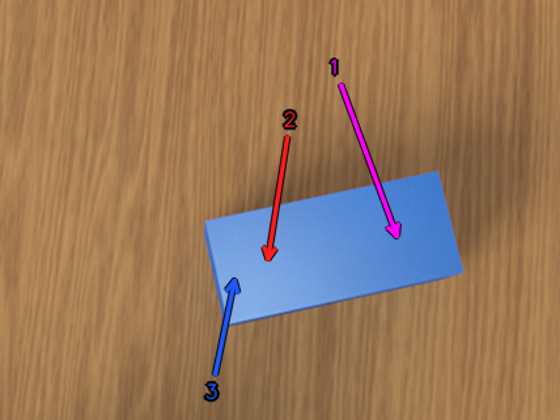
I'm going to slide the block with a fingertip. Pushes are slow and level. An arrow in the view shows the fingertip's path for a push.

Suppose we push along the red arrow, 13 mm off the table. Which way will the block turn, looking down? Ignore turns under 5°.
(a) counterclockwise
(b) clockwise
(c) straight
a
